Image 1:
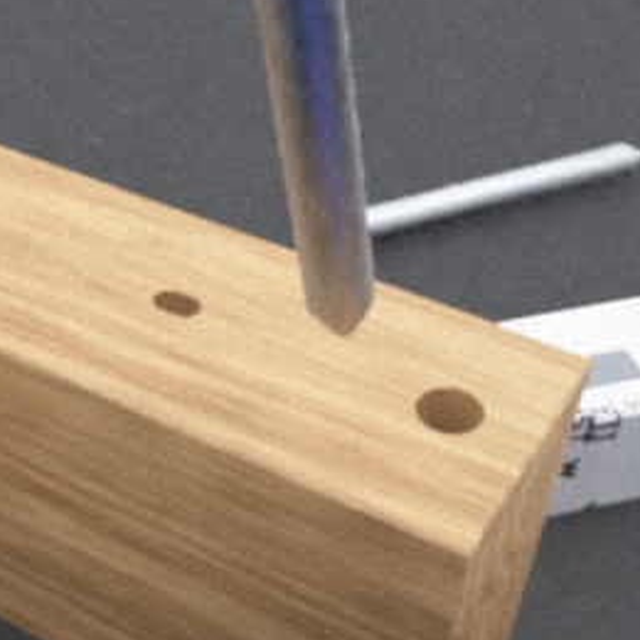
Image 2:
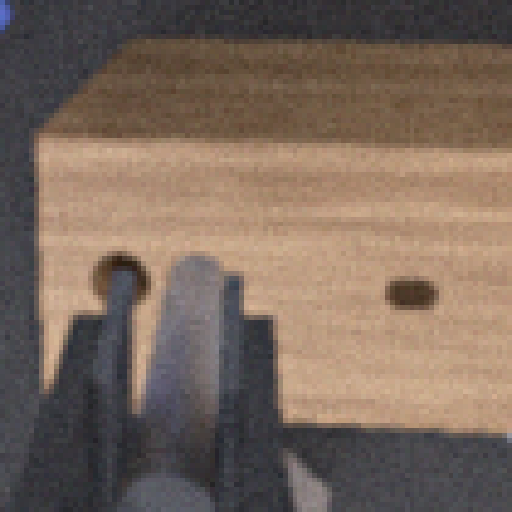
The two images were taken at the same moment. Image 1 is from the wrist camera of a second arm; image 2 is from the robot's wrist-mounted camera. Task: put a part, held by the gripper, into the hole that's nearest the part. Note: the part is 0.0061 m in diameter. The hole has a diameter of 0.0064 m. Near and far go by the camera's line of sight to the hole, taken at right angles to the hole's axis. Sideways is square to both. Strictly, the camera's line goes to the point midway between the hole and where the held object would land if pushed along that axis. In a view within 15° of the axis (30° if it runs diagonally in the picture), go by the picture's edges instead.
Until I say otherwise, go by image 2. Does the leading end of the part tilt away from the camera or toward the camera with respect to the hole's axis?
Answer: away
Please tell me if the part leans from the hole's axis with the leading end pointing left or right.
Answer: left
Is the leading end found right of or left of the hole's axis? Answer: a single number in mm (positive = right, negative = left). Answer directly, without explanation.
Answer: 6.7
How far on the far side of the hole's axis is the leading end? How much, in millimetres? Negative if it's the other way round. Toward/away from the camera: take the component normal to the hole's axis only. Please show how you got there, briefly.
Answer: Image 2: leading end at (198, 277), hole at (120, 281)
Image 1: leading end at (344, 329), hole at (449, 410)
Let g be the gap along the axis, d the offset away from image 2's camera, and s the offset to the right in image 2
s ≈ 6.7 mm
In image 2 it looks -4.4 mm out along the axis: 0.4 g + 0.92 d - 0.04 s = -4.4
In image 1 it looks 5.4 mm out along the axis: 0.74 g + 0.47 d + 0.48 s = 5.4
Solving: g = 8.0 mm, d = -8.0 mm
Answer: -8.0
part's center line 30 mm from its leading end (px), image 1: (301, 16)
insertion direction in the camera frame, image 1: [0.02, 0.68, 0.73]
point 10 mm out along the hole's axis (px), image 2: (99, 317)
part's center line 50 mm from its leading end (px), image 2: (177, 438)
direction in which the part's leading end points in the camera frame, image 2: [0.03, -0.03, 1.00]
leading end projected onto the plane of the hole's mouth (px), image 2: (211, 249)
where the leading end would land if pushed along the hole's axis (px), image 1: (337, 396)
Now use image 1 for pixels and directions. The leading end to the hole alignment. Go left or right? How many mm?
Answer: right, 10.4 mm
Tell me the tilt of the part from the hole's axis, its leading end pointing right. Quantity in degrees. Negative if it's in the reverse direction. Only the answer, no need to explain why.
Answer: 10
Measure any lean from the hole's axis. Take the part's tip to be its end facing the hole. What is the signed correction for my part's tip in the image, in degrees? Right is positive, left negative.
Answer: -10°
